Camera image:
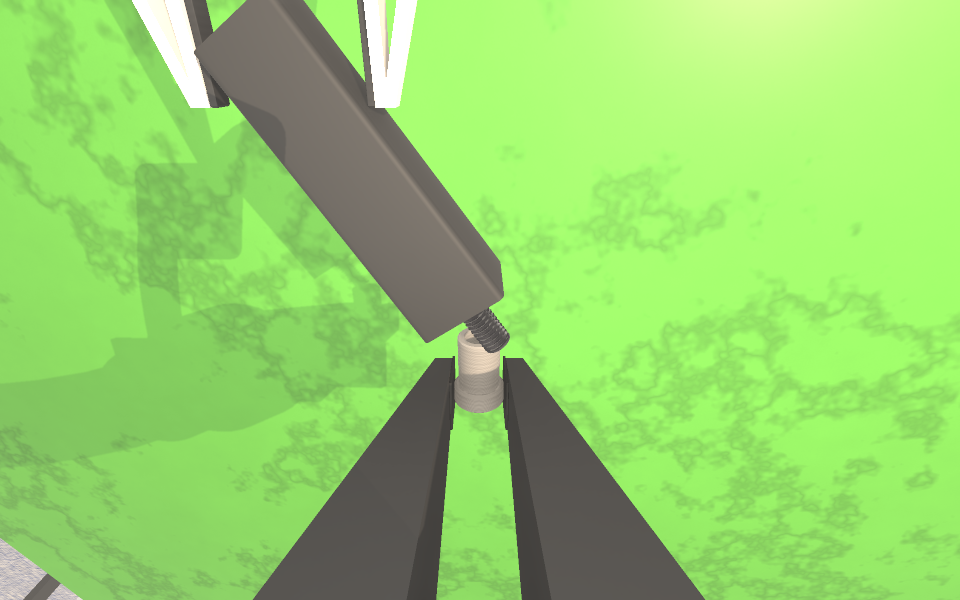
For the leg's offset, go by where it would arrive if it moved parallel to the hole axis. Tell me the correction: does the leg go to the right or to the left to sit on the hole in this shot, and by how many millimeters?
To the left, 5.6 millimeters
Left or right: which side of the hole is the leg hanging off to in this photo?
right
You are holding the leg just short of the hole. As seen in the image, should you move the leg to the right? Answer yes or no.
No
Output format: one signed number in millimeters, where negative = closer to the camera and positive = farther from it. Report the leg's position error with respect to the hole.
-13.5
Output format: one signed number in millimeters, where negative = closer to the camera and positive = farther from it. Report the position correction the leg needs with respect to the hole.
13.5
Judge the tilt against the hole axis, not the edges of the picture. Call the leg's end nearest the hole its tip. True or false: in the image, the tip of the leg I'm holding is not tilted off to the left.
True
